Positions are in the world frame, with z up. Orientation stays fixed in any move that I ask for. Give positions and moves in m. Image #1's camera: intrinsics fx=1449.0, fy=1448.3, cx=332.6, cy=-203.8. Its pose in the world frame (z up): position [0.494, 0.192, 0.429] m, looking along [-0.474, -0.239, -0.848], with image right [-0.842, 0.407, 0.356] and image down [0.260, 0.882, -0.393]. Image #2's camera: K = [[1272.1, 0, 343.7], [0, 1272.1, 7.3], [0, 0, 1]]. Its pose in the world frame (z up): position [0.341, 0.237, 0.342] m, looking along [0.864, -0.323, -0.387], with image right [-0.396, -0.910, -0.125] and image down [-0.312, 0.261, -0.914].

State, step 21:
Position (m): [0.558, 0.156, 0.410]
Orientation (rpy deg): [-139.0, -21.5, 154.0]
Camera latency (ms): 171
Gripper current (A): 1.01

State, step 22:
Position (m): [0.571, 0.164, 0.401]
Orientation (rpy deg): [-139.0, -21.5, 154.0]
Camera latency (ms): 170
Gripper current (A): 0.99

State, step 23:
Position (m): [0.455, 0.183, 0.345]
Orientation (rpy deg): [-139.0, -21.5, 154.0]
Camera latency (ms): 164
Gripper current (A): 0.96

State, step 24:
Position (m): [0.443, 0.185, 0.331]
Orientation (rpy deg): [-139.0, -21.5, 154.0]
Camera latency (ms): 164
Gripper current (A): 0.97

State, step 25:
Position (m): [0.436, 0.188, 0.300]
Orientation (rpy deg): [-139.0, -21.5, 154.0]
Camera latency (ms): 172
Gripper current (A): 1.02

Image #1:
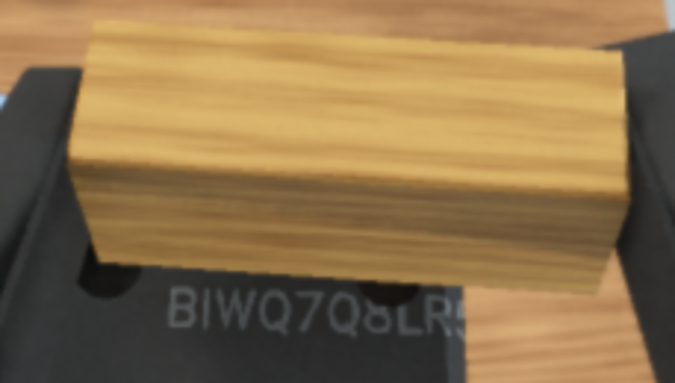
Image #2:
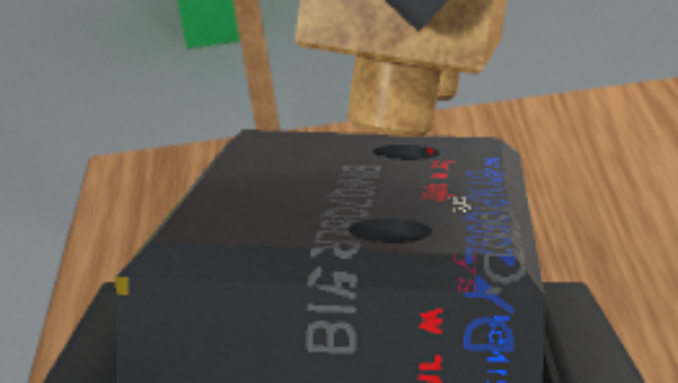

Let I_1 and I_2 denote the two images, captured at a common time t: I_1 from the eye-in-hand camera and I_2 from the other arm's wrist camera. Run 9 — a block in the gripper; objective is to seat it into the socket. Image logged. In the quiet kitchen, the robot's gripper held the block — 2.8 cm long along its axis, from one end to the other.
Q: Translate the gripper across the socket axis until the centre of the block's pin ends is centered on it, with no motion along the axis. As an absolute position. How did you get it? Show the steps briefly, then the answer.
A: Now at [0.436, 0.188, 0.300]
Move by [0.009, -0.003, -0.003]
x: 0.436 + 0.009 = 0.445
y: 0.188 - 0.003 = 0.185
z: 0.300 - 0.003 = 0.297
Final answer: [0.445, 0.185, 0.297]

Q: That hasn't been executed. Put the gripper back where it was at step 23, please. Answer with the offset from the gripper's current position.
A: [0.019, -0.005, 0.045]

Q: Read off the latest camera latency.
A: 172 ms

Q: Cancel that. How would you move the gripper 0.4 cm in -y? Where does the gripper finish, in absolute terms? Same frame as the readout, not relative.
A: [0.436, 0.184, 0.300]
